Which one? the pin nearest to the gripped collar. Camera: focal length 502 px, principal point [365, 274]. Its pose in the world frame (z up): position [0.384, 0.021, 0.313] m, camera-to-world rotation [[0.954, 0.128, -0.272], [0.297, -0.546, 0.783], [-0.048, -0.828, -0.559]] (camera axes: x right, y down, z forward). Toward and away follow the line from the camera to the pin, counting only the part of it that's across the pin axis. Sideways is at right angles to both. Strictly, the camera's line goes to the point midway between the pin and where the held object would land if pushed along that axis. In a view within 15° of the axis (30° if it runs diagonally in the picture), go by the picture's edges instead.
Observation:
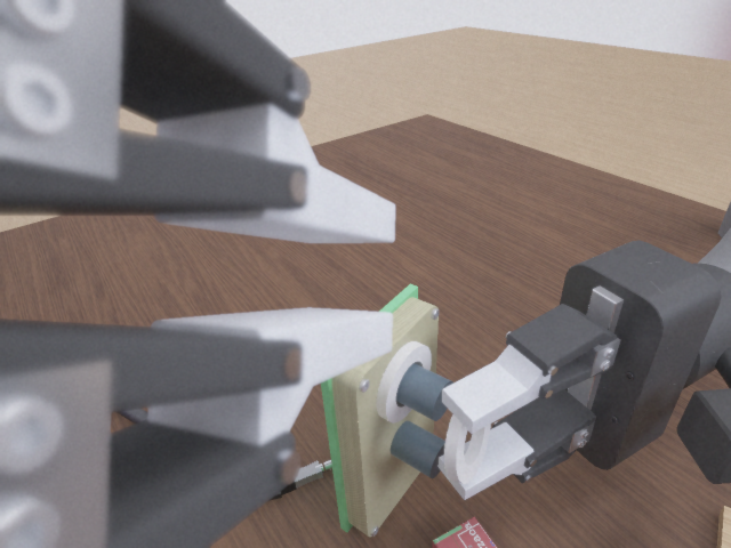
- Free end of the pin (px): [443, 401]
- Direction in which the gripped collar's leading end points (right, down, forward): [-0.82, -0.11, 0.56]
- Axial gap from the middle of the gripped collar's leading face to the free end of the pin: 13.9 mm
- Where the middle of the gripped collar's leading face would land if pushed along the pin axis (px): [439, 422]
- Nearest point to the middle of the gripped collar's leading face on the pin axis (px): [468, 413]

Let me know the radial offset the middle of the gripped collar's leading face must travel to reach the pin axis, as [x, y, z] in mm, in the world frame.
[1.2, 3.3, 12.8]

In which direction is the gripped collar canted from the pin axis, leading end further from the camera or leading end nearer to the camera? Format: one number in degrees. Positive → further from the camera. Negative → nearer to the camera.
+5

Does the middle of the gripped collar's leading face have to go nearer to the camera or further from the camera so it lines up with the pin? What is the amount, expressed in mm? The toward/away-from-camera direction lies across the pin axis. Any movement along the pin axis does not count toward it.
8.0 mm nearer

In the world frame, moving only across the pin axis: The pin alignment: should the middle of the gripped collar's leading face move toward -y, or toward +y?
+y

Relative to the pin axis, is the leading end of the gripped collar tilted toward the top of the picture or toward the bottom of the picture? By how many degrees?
10° down

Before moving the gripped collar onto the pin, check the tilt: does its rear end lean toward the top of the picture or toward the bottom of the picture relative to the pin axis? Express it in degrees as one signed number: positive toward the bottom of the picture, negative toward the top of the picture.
-10

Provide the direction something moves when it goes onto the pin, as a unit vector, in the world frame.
[-0.94, 0.34, 0.00]

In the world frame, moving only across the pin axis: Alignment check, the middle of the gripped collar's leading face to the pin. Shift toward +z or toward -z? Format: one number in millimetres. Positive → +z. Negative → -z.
+12.8
